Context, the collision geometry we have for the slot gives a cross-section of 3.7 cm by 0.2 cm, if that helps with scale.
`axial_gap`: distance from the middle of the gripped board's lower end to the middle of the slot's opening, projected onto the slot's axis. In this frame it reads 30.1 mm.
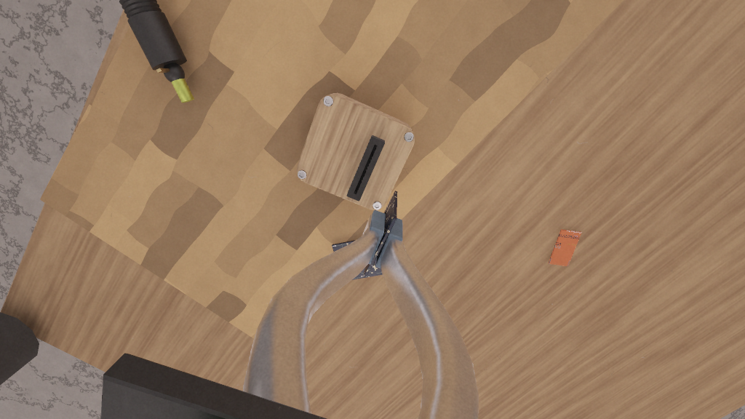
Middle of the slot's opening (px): x=365, y=170
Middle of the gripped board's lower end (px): x=383, y=216
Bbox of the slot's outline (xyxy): [353, 144, 377, 194]
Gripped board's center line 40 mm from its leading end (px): x=379, y=247
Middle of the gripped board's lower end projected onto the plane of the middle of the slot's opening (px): x=383, y=199
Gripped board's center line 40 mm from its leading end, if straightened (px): x=382, y=247

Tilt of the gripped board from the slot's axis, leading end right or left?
Right

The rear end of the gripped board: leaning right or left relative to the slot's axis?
Left

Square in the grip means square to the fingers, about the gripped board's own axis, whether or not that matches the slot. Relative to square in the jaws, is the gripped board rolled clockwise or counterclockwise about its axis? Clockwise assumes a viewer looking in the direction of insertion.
Clockwise

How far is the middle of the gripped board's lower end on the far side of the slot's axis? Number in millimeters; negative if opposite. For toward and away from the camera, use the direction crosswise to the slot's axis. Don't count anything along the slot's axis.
19.8

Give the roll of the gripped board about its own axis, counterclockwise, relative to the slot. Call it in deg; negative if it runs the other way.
-1
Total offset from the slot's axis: 24.5 mm
